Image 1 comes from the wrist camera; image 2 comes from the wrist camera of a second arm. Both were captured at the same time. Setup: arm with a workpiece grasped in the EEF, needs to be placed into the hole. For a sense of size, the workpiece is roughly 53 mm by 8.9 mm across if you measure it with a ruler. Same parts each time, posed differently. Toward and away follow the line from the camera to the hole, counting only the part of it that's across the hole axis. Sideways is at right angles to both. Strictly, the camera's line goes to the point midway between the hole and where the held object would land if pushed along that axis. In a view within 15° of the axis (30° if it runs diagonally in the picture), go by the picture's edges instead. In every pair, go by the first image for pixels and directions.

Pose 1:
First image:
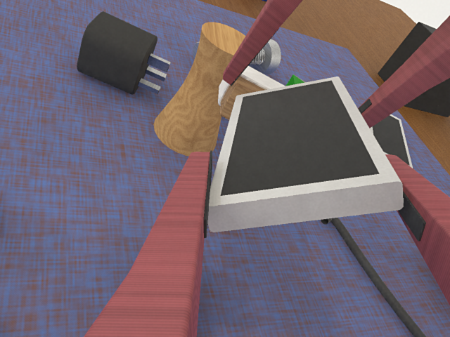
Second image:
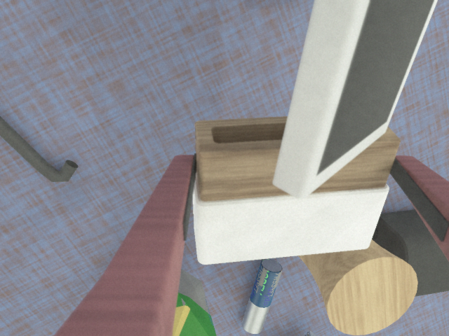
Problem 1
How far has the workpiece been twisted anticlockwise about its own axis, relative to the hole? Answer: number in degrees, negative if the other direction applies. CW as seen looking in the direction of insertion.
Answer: +41
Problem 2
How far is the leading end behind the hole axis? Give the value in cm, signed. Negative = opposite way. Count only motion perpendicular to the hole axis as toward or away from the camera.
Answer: -1.7
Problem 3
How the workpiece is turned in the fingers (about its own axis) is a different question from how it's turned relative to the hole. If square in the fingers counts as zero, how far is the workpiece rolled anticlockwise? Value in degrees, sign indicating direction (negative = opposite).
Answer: +13
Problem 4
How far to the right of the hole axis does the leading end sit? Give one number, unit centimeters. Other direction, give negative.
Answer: +1.0
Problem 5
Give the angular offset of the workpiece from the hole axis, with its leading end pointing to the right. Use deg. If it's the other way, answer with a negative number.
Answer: +5
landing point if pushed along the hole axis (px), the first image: (286, 92)
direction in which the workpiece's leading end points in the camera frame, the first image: [0.11, -0.45, 0.88]

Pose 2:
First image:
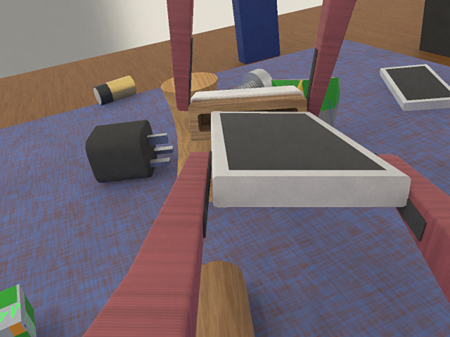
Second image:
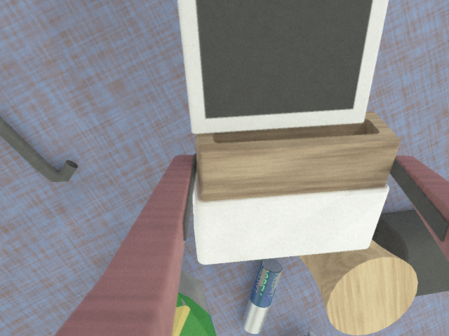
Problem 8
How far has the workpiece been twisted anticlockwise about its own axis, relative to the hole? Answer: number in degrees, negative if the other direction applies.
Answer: -5
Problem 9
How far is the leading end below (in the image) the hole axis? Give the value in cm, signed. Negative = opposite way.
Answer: -0.1
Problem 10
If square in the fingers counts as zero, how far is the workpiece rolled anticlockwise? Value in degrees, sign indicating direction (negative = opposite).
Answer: 0
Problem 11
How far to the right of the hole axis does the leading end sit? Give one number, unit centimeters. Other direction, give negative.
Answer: +0.7
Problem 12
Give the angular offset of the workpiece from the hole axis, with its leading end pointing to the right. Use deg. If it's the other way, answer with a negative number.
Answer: -4
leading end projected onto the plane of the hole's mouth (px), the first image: (260, 118)
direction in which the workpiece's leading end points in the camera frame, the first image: [-0.04, -0.29, 0.95]

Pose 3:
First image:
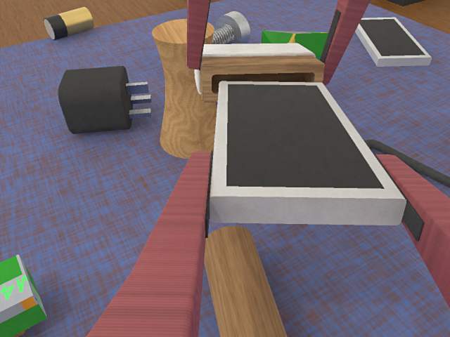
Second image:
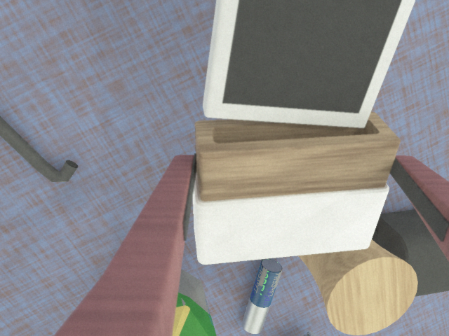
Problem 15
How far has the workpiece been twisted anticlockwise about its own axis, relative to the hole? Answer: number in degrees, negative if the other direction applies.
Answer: 0
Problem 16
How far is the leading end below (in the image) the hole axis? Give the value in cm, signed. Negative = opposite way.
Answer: +0.3
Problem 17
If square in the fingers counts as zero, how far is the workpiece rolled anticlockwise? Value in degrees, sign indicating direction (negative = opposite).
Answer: 0
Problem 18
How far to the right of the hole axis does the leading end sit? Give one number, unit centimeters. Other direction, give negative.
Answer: +0.3
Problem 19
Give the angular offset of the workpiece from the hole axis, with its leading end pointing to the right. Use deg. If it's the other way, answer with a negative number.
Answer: +8
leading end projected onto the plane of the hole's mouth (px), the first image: (269, 88)
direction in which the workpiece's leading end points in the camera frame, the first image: [0.01, -0.48, 0.88]

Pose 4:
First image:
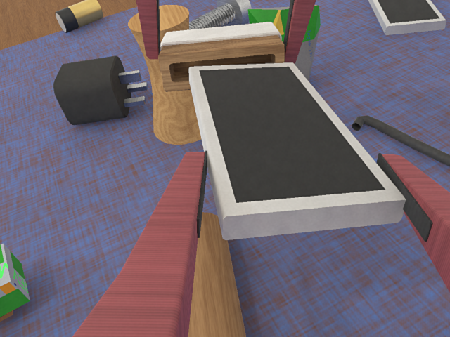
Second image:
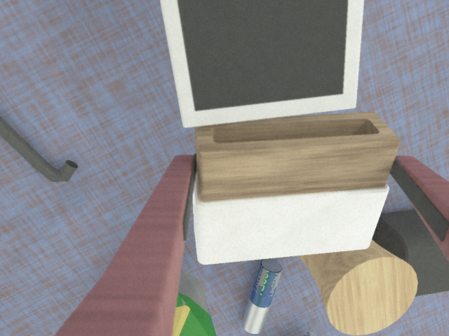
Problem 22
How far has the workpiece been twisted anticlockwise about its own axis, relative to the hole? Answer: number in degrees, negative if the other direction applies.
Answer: -6
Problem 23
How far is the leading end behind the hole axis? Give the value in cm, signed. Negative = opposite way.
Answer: +0.2
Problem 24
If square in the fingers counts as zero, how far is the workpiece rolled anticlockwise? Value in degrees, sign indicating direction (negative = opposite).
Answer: -1
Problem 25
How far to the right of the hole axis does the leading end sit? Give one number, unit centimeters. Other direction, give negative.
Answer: +0.9
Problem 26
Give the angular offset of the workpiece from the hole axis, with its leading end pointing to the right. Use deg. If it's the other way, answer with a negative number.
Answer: -6
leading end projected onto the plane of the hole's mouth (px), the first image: (241, 69)
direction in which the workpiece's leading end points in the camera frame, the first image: [-0.16, -0.57, 0.80]
